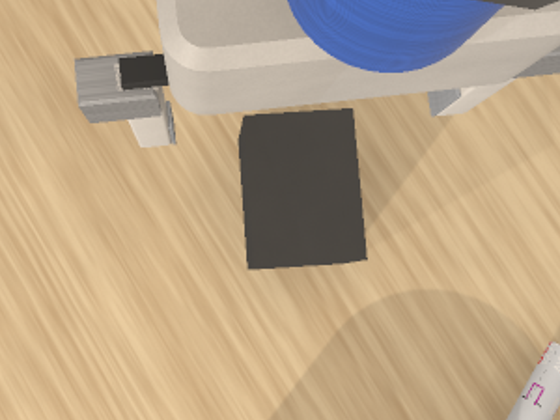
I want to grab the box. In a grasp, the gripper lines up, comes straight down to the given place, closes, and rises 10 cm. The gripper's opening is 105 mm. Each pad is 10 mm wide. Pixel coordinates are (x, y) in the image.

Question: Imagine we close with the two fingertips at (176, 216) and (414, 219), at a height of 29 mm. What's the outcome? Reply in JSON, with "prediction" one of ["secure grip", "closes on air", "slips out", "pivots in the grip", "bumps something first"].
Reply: {"prediction": "secure grip"}
